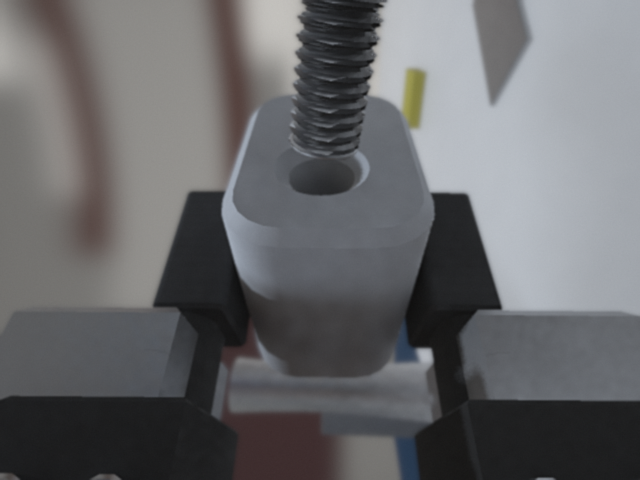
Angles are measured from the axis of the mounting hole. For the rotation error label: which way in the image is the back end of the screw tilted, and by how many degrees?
Right, 7.3°

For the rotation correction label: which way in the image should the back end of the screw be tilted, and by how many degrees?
Left, 7.3°

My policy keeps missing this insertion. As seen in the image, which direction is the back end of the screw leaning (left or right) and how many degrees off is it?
Right, 7.3 degrees

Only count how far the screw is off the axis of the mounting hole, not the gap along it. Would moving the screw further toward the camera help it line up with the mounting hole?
No

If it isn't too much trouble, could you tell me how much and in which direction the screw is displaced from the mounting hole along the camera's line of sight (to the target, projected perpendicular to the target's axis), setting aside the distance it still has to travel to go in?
1.6 mm toward the camera

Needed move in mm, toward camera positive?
-1.6 mm

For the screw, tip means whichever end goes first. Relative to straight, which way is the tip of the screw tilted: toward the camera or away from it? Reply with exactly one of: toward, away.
toward

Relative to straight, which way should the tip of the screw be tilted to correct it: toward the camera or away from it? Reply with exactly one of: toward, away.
away
